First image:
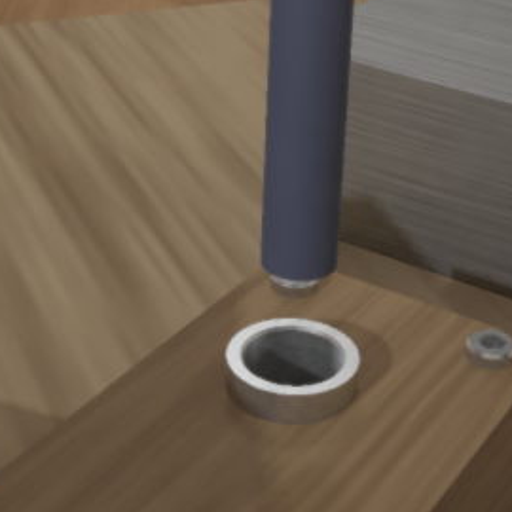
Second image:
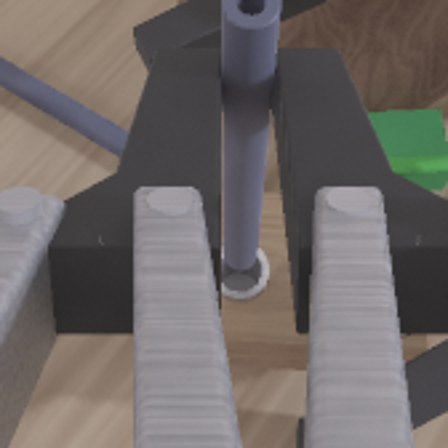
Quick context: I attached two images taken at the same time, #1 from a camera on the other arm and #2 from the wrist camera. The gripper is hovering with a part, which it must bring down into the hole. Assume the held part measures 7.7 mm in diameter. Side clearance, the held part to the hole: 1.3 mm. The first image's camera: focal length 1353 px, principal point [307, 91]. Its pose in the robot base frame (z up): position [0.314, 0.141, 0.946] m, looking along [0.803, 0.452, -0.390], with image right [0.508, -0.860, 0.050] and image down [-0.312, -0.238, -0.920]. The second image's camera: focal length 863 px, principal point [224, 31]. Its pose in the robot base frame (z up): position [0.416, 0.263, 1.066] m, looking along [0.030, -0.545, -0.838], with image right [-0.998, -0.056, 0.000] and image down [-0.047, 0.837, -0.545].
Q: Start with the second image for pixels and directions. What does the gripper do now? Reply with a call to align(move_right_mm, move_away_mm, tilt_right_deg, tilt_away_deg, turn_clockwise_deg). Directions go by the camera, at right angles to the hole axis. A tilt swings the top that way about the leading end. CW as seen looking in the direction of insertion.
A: align(0.1, 0.0, 0, 0, 0)
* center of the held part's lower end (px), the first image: [298, 261]
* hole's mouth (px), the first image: [293, 354]
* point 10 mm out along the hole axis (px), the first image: [297, 270]
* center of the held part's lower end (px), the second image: [240, 253]
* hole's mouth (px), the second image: [240, 269]
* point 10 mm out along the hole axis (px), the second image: [240, 255]
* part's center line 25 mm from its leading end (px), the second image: [242, 212]
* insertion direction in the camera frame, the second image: [0.00, 0.55, 0.84]
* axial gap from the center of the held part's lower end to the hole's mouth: 11 mm
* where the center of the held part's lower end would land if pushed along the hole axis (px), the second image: [239, 268]
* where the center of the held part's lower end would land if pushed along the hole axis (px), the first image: [293, 354]
